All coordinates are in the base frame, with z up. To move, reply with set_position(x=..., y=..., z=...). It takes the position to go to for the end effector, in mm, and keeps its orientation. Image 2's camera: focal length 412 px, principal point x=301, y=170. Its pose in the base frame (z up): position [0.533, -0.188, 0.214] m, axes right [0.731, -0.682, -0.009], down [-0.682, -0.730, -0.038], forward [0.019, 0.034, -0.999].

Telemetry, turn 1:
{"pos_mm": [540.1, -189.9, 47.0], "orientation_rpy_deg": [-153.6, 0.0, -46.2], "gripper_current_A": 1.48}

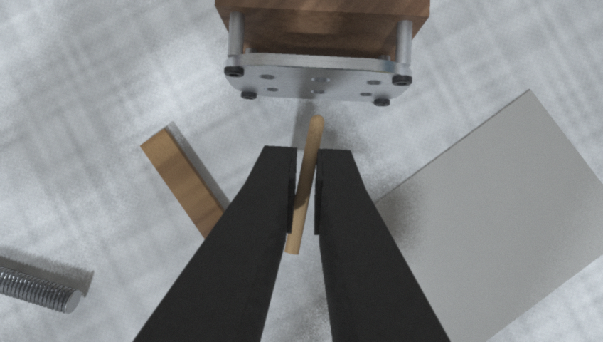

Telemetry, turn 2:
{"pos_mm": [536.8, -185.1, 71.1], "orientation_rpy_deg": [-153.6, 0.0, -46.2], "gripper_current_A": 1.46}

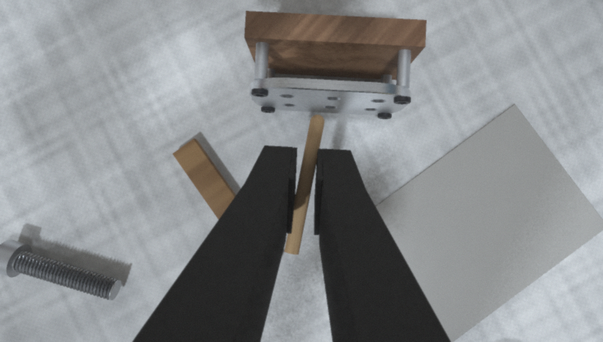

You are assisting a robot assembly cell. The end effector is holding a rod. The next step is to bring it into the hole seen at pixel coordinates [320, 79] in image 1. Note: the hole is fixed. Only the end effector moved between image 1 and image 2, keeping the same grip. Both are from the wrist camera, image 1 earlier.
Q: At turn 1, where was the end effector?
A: [540.1, -189.9, 47.0]
